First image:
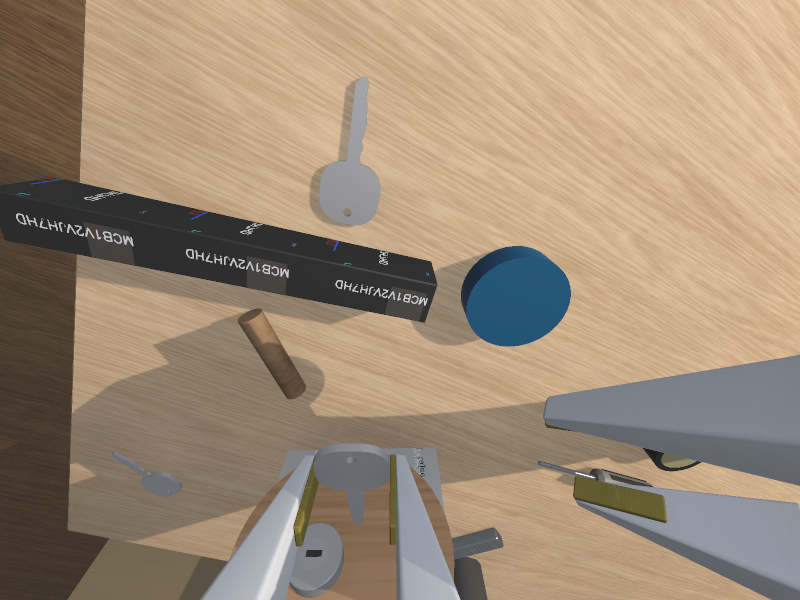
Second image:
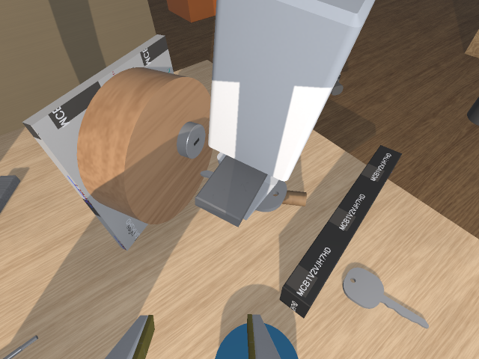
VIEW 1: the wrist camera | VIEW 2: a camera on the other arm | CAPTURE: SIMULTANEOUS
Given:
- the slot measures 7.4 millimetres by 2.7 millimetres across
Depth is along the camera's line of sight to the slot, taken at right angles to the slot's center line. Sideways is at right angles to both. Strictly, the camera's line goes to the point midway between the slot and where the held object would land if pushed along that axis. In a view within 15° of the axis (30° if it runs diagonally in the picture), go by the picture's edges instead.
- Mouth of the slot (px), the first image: [313, 553]
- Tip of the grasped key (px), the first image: [359, 521]
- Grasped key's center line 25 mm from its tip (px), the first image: [356, 495]
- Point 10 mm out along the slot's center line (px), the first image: [310, 542]
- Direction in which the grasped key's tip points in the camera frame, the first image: [-0.02, 0.83, 0.56]
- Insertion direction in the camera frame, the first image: [0.01, 0.87, 0.49]
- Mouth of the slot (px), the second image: [196, 141]
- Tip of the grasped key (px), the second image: [201, 173]
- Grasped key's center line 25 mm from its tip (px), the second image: [233, 182]
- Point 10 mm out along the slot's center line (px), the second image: [208, 145]
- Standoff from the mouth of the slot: 16 mm
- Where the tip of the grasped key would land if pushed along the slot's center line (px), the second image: [182, 166]
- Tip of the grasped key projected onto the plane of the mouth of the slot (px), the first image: [361, 538]
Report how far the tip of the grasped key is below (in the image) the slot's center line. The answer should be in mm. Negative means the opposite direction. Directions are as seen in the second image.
20
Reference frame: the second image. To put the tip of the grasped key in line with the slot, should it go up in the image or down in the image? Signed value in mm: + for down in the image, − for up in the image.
-20
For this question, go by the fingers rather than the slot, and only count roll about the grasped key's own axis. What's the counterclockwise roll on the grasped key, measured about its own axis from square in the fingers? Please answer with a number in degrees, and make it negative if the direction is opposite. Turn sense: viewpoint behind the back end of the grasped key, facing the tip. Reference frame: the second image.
0
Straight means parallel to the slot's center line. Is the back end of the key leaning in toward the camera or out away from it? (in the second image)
toward
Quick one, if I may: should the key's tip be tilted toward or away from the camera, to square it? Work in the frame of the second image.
Toward
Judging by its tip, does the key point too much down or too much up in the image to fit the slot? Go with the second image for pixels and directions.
down
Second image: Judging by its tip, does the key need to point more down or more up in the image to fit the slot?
up
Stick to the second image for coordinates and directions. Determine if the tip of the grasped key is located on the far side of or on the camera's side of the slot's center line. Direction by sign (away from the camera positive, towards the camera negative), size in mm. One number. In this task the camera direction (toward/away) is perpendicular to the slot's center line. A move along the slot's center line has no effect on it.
-9
